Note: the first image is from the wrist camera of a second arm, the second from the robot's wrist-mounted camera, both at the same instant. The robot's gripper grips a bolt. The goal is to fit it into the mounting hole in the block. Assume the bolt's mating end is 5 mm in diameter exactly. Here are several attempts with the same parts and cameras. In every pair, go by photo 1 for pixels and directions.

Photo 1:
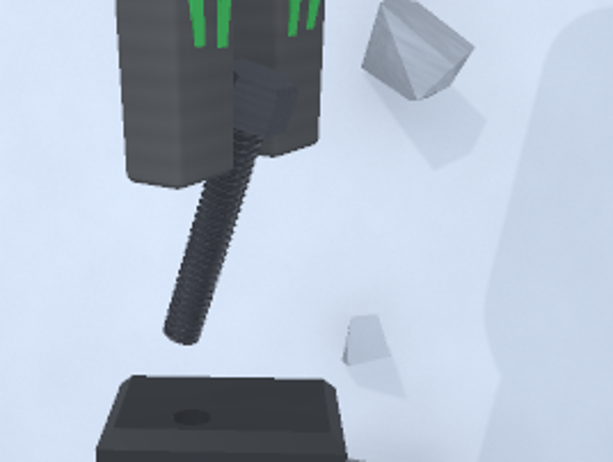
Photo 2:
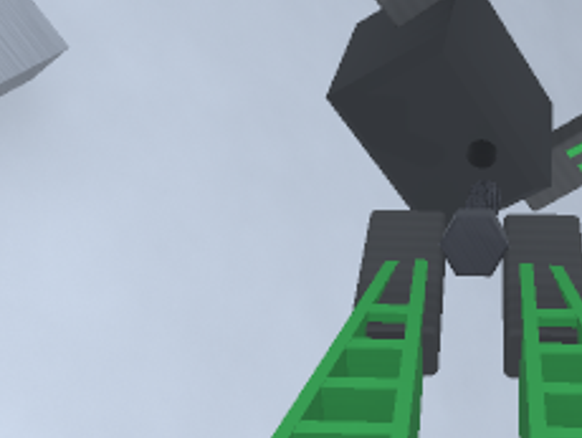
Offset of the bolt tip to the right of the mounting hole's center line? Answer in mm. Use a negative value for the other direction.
-1.2
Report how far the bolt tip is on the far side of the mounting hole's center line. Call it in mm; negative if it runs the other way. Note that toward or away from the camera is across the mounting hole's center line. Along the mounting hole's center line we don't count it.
-0.7
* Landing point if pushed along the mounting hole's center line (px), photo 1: (182,419)
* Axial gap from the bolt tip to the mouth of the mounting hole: 11.6 mm

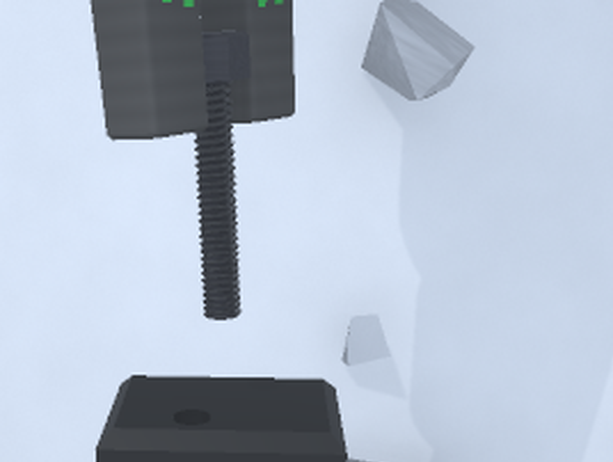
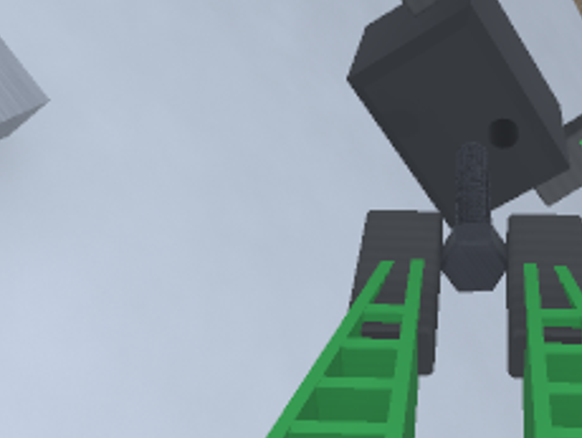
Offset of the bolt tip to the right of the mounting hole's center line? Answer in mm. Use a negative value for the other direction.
4.1
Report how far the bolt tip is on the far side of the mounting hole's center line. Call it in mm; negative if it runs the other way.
3.1
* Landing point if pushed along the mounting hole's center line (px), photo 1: (222,408)
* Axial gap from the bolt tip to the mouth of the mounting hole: 13.0 mm

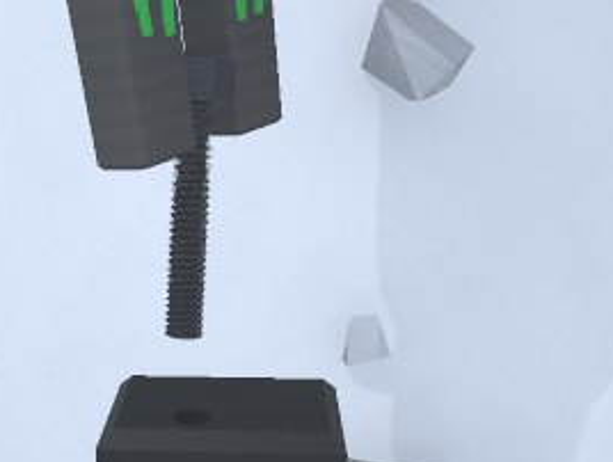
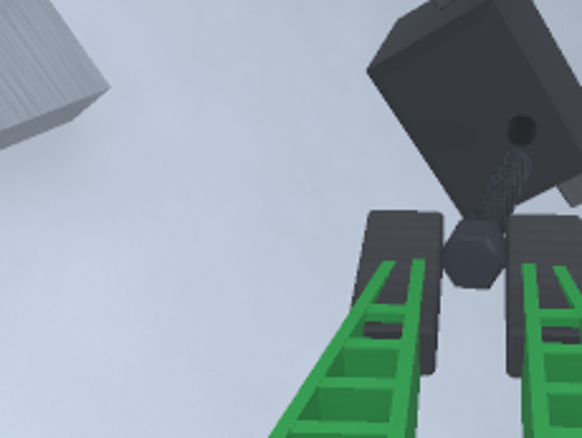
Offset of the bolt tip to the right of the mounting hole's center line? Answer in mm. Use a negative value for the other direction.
-0.9
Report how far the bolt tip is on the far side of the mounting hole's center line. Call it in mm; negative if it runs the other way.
0.7
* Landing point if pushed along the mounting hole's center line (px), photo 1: (185,415)
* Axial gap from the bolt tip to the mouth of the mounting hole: 11.0 mm
